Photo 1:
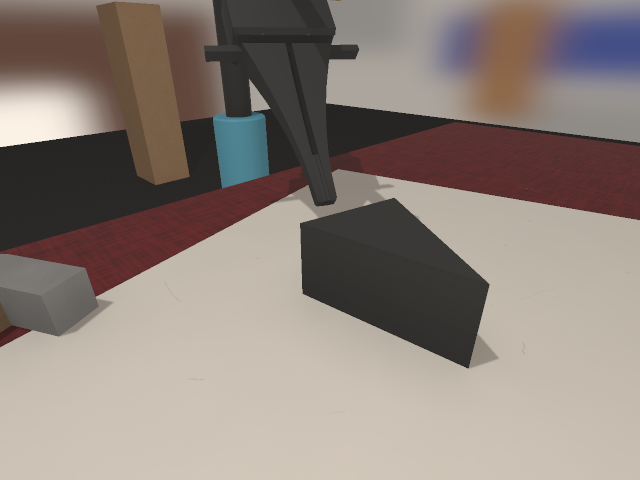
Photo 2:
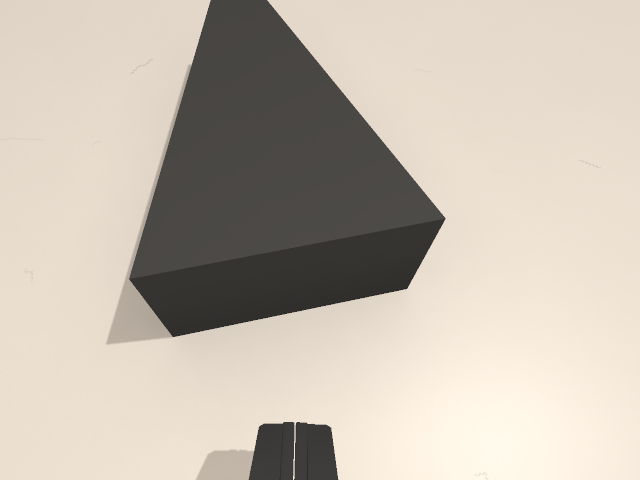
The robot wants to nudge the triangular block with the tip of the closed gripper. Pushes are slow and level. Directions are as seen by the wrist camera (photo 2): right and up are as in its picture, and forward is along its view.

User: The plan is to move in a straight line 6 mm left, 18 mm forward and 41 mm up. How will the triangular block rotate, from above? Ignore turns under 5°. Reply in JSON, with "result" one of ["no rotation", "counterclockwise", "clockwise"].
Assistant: {"result": "no rotation"}

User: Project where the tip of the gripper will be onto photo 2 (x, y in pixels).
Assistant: (272, 226)

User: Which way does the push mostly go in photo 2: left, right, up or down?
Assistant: up

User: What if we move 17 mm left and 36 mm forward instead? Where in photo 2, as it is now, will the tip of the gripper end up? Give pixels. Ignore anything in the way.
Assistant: (233, 388)

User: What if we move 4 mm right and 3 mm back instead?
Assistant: (313, 443)
